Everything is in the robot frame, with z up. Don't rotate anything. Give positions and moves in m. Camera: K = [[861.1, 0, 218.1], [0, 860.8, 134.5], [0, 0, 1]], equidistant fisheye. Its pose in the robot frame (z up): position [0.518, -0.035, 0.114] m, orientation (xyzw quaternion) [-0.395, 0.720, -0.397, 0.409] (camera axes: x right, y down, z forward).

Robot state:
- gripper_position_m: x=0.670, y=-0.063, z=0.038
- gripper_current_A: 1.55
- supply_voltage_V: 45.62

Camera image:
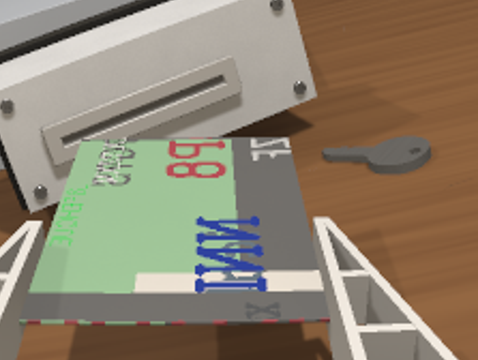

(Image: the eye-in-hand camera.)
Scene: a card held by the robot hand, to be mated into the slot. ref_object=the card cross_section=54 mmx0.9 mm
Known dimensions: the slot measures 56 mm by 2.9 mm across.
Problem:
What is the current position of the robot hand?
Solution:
x=0.670, y=-0.063, z=0.038
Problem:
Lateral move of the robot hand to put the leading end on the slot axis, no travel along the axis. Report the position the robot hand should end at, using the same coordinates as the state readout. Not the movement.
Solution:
x=0.670, y=-0.064, z=0.033
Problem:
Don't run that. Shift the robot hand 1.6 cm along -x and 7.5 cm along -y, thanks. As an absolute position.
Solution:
x=0.654, y=-0.138, z=0.038
